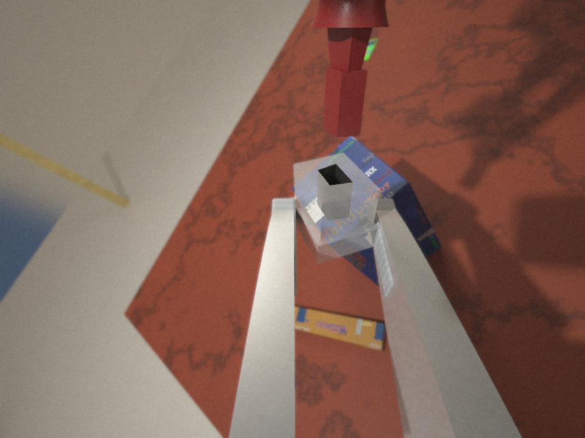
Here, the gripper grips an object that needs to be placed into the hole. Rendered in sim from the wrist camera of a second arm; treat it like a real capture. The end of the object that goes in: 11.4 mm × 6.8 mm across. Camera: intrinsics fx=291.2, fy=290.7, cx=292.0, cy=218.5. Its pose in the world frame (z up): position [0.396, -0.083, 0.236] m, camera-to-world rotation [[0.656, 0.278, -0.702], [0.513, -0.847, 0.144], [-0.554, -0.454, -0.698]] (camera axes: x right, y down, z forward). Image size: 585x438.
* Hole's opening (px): (333, 175)
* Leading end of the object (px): (339, 131)
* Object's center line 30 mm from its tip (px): (350, 9)
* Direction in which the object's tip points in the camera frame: [0.01, 0.82, 0.57]
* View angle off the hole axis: 56 deg
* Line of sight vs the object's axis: 72 deg
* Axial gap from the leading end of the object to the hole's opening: 11.4 mm
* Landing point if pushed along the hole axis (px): (337, 164)
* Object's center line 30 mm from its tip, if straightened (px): (348, 10)
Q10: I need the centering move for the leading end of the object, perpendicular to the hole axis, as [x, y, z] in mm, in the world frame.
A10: [3.1, -5.1, 2.3]
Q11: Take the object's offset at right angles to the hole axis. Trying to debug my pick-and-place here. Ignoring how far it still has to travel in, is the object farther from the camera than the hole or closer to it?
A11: Farther
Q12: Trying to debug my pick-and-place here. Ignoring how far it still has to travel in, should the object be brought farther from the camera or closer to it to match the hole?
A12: Closer
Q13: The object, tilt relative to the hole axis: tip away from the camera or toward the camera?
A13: Toward
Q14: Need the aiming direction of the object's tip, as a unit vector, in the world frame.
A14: [-0.16, -0.61, -0.77]
